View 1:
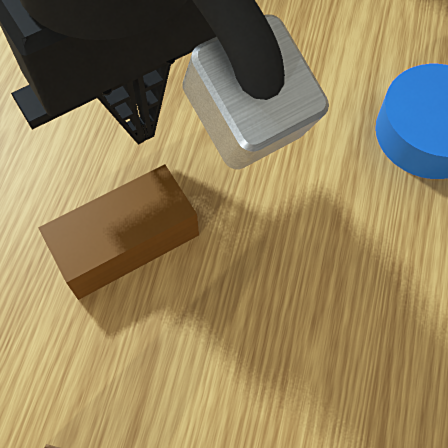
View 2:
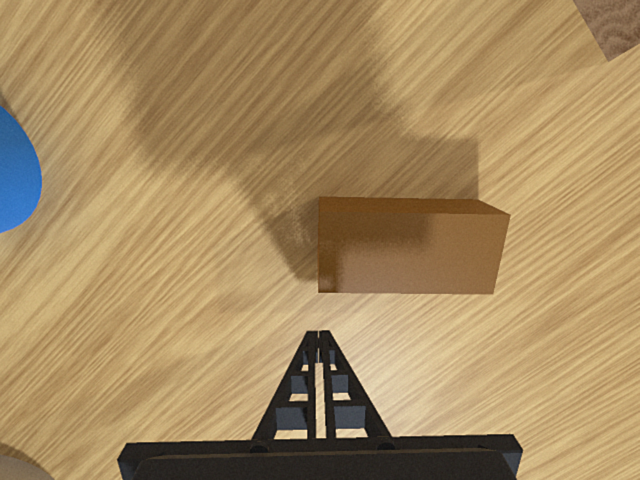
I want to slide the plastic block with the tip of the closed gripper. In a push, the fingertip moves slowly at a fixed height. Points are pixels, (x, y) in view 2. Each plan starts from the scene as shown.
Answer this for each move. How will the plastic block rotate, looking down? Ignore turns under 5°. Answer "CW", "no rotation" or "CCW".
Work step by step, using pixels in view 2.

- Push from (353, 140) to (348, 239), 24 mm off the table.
Center of mass: (402, 243)
Looking along the push, its line passes 26 mm right of the center of mass.
Pushing on the right turns it counterclockwise.
Answer: CCW

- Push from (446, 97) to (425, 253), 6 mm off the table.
Center of mass: (402, 243)
Looking along the push, its line passes 14 mm left of the center of mass.
Pushing on the left turns it clockwise.
Answer: CW

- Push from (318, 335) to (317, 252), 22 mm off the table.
Center of mass: (402, 243)
Looking along the push, its line passes 38 mm left of the center of mass.
Pushing on the left turns it clockwise.
Answer: CW

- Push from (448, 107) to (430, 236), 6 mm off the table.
Center of mass: (402, 243)
Looking along the push, its line passes 15 mm left of the center of mass.
Pushing on the left turns it clockwise.
Answer: CW

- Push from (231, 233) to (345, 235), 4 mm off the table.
Center of mass: (402, 243)
The line of the push goes through the center of mass.
That leaves almost no lever to turn it.
Answer: no rotation

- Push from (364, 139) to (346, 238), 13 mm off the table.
Center of mass: (402, 243)
Looking along the push, its line passes 25 mm right of the center of mass.
Pushing on the right turns it counterclockwise.
Answer: CCW

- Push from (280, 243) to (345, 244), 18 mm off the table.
Center of mass: (402, 243)
The line of the push goes through the center of mass.
That leaves almost no lever to turn it.
Answer: no rotation

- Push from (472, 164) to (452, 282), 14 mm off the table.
Center of mass: (402, 243)
Looking along the push, its line passes 26 mm left of the center of mass.
Pushing on the left turns it clockwise.
Answer: CW
